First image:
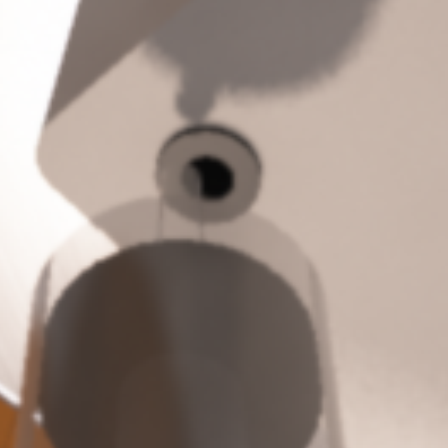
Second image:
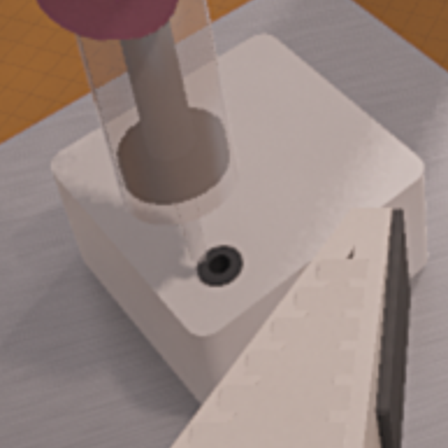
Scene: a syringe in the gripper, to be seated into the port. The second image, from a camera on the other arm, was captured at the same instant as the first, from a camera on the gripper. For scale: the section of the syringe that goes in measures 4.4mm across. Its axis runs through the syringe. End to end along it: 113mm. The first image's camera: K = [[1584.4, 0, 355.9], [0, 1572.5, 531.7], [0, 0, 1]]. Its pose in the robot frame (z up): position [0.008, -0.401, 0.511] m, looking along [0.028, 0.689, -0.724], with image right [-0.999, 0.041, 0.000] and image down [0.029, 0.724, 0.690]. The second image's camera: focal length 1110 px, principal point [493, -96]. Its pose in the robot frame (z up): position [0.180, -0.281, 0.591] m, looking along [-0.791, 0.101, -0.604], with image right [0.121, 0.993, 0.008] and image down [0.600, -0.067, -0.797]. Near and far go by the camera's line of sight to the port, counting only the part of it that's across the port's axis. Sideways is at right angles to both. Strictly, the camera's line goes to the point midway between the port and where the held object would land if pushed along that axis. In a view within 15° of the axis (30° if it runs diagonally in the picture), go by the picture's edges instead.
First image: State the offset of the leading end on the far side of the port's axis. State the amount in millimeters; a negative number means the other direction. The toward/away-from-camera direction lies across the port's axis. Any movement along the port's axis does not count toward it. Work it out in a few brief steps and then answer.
The first image: leading end at [180, 180], port at [208, 179]
The second image: leading end at [198, 256], port at [219, 264]
Let g be the gap along the axis, d the offset away from the first image's camera, and s the offset to the right in the first image
s ≈ -2.5 mm
In the first image it looks 0.5 mm out along the axis: 0.52 g + 0.85 d + 0.01 s = 0.5
In the second image it looks 2.9 mm out along the axis: 0.6 g - 0.38 d + 0.71 s = 2.9
Solving: g = 5.9 mm, d = -3.0 mm
Final answer: -3.0
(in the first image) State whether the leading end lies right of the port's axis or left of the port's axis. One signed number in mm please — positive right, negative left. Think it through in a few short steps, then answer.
Leading end at [180, 180], port at [208, 179]
Gap along the axis ≈ 5.9 mm
Pushed straight in, it lands at [185, 147]
Its miss has a component of 27.2 px left
Scale that way ≈ 10.69 px/mm
Offset = 27.2 / 10.69 = 2.5 mm
Final answer: -2.5
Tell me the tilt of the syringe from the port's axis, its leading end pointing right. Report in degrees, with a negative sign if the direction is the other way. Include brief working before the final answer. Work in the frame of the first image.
Leading end at [180, 180]
30 mm back along its center line: [181, 376]
If it were straight, that would be at [148, 383]
The difference has a component of 31.1 px right
At about 13.08 px/mm, that's 31.1 / 13.08 = 2.4 mm
Its rear end leans asin(2.4 / 30) = 5° that way, so its leading end points left
Final answer: -5
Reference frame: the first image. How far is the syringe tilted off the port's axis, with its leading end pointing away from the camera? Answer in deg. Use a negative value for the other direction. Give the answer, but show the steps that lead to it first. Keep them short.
If it were straight, the syringe would be seen about 32° from end-on
It's seen about 30° from end-on
Its rear end leans 32 - 30 = 2° towards the camera, so its leading end points away from the camera
Final answer: 2
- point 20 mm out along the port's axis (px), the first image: [192, 300]
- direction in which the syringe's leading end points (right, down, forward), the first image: [-0.08, -0.67, 0.74]
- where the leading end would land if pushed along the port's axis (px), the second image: [202, 273]
